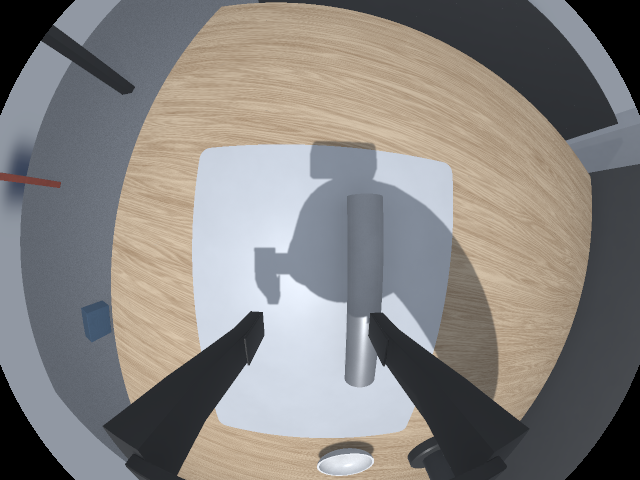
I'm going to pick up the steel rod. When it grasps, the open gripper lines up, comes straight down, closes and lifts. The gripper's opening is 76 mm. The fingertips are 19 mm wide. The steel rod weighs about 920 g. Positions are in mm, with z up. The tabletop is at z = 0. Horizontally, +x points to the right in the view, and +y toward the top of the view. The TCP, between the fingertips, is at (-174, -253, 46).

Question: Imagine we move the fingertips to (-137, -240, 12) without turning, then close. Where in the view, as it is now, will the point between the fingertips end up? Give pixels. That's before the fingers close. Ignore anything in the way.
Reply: (359, 293)

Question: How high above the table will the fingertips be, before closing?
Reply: 12 mm

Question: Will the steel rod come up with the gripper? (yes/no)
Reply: yes

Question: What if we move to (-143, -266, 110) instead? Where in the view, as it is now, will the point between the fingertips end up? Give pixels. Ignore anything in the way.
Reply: (380, 399)

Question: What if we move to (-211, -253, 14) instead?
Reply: (273, 309)

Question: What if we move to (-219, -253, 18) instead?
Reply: (263, 310)

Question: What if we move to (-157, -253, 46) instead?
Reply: (339, 325)

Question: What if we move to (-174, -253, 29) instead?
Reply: (316, 316)

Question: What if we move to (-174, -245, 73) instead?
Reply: (316, 333)
